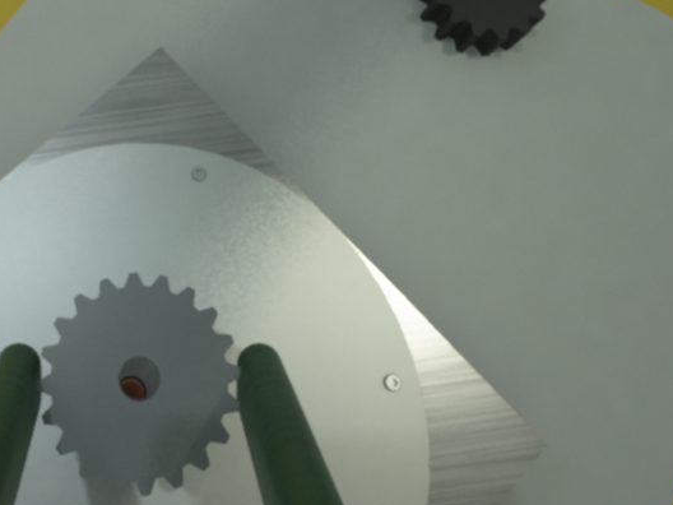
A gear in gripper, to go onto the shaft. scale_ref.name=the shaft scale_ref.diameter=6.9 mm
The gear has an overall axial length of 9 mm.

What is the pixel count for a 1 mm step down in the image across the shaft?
5.0
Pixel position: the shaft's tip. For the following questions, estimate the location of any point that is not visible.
(129, 398)
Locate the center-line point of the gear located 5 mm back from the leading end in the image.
(139, 378)
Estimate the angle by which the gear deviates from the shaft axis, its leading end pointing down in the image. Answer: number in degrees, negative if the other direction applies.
0
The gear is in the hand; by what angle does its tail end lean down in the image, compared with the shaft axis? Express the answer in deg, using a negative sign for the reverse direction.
0
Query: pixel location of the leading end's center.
(139, 377)
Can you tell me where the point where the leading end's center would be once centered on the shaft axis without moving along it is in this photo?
(129, 400)
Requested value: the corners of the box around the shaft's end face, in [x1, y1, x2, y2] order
[118, 386, 140, 411]
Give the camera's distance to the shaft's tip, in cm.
19.3 cm
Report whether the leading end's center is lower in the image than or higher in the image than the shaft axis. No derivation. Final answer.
Higher
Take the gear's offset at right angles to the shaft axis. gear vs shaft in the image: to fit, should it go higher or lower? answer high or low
low
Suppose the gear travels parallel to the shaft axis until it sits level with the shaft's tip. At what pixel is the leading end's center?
(139, 377)
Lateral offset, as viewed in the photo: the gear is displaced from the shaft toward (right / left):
Right
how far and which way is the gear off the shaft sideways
2.2 mm right
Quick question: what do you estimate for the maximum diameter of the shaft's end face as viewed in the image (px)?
25 px
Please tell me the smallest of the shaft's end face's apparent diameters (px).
22 px
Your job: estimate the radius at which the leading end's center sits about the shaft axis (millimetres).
4.8 mm
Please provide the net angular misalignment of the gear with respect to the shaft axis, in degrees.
0 deg
